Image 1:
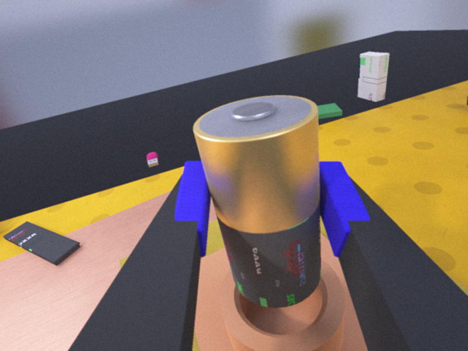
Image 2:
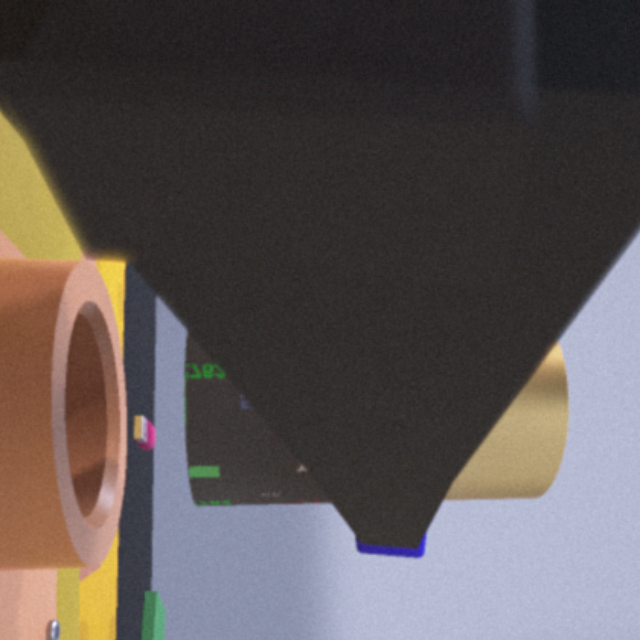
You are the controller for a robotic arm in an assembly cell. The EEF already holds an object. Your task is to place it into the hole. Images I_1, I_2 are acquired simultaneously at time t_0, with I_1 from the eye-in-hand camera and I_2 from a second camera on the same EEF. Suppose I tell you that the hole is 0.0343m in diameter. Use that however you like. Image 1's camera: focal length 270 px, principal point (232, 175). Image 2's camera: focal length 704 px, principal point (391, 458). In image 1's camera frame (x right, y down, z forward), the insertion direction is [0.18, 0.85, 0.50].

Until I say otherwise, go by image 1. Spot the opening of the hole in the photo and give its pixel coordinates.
(279, 290)
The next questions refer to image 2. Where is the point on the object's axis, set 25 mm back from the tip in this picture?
(340, 409)
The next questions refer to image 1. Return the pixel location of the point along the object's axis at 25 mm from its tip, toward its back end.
(268, 217)
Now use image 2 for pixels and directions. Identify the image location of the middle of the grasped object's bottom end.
(194, 409)
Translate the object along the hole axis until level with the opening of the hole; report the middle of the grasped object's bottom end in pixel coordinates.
(94, 409)
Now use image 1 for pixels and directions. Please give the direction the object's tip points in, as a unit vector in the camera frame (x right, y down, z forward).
[0.18, 0.85, 0.50]
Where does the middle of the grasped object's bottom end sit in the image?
(275, 267)
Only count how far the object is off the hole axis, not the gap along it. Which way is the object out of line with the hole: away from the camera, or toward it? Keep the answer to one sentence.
It is out of line toward the camera.
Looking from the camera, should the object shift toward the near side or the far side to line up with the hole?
Far side
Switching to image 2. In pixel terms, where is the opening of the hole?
(96, 416)
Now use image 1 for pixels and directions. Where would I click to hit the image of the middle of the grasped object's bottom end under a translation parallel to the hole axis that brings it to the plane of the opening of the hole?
(279, 294)
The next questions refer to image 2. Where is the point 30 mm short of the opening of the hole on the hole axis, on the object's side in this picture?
(276, 415)
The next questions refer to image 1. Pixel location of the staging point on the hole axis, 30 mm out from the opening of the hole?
(271, 237)
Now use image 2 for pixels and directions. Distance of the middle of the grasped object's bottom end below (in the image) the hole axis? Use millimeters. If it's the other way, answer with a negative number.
-1.1
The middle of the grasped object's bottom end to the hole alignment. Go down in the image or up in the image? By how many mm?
1.1 mm down
